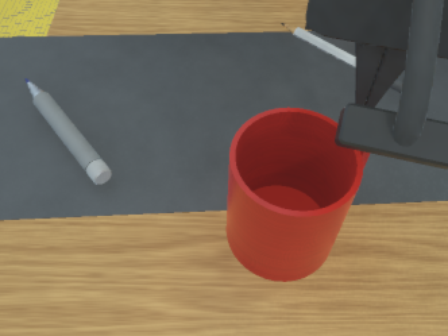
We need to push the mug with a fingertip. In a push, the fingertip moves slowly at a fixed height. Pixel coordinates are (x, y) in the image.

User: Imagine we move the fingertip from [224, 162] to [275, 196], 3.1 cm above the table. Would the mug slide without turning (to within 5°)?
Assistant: Yes.
